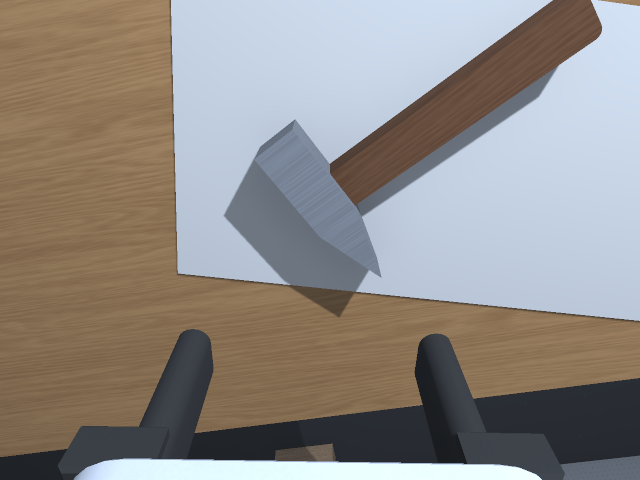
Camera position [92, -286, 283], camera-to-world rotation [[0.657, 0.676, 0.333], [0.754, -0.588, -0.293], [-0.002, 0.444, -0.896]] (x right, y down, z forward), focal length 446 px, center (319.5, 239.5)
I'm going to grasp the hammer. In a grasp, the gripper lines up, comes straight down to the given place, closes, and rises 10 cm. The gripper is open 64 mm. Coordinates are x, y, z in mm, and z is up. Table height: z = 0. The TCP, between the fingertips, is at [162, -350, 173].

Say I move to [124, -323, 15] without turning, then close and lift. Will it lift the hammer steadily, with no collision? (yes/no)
no

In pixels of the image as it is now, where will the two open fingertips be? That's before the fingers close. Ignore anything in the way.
[255, 111] and [364, 114]

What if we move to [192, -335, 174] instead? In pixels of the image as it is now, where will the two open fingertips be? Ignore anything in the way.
[311, 387] and [508, 391]

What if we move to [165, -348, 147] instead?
[238, 308] and [411, 311]

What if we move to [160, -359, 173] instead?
[189, 364] and [389, 368]
